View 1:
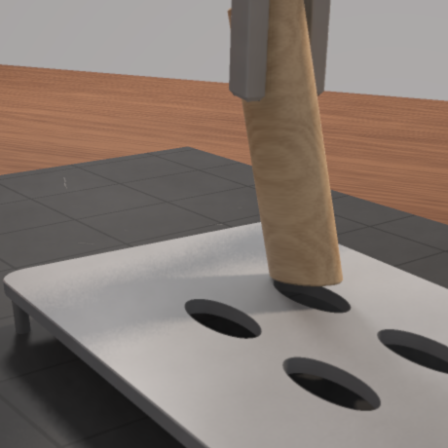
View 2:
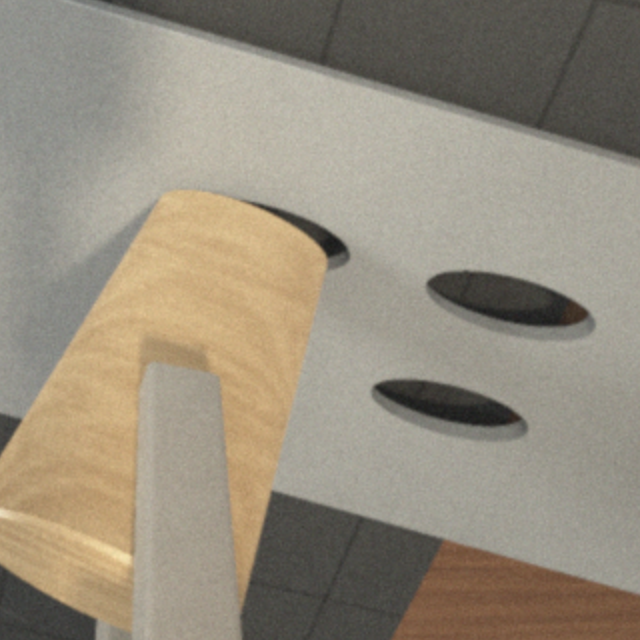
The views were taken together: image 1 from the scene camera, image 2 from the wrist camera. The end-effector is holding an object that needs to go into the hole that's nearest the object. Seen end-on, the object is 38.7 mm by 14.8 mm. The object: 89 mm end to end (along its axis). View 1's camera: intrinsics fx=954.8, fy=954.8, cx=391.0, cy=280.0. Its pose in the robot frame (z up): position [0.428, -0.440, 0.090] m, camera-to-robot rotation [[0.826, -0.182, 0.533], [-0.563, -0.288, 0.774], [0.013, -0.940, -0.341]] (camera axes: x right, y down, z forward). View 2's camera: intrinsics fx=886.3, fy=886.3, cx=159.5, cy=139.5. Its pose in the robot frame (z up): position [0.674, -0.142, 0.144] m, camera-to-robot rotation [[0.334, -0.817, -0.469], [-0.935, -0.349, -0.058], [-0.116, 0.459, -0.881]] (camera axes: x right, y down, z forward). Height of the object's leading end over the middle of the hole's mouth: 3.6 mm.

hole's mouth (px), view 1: (310, 294)
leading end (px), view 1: (305, 278)
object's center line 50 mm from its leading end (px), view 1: (282, 128)
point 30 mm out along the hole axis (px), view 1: (309, 206)
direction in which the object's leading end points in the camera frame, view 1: [0.13, 0.97, 0.22]
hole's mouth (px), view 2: (264, 235)
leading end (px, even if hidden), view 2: (242, 231)
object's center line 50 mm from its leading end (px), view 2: (177, 383)
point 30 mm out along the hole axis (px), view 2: (262, 322)
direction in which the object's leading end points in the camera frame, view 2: [0.30, -0.43, 0.85]
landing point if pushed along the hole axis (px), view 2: (243, 222)
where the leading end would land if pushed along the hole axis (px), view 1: (305, 288)
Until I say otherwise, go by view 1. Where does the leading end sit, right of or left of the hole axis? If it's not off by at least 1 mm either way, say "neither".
left
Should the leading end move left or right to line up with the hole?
right
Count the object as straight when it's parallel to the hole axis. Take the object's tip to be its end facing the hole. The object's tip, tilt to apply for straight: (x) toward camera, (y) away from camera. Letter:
y
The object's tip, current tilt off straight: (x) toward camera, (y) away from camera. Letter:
x
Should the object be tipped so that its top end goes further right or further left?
right
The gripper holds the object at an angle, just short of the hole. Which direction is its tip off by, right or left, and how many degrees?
Right, 7 degrees
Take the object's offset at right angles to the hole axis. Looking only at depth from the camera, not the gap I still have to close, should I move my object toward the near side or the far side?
Toward the near side.
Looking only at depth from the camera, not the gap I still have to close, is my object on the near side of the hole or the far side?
It's on the far side.
